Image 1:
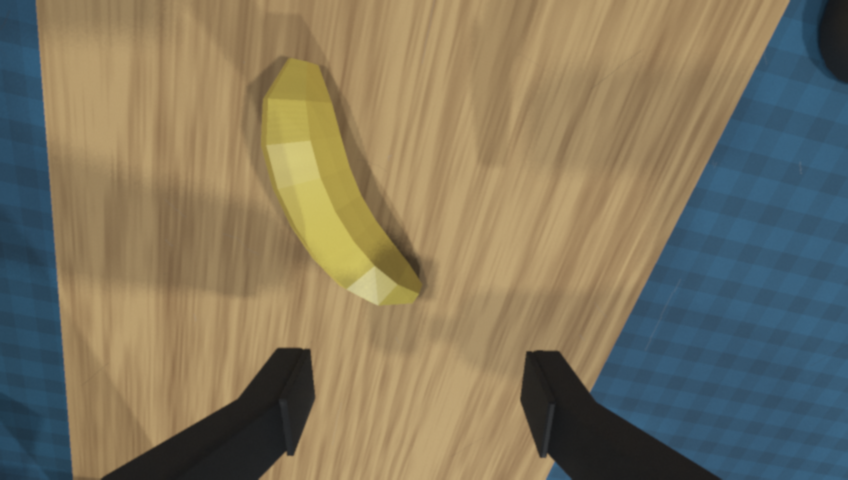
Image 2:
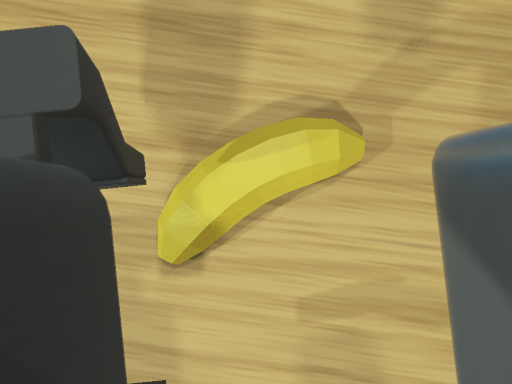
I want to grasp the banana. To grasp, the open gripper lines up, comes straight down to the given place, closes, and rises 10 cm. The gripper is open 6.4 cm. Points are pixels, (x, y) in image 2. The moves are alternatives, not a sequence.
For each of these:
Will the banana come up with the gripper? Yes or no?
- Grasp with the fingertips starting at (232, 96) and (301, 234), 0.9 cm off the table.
Yes
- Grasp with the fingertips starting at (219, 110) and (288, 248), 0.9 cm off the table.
Yes
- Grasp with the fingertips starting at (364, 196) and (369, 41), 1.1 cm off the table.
No
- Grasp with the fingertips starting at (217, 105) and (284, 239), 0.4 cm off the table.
Yes
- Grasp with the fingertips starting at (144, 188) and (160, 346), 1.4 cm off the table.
No
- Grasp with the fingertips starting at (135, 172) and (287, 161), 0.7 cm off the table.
No
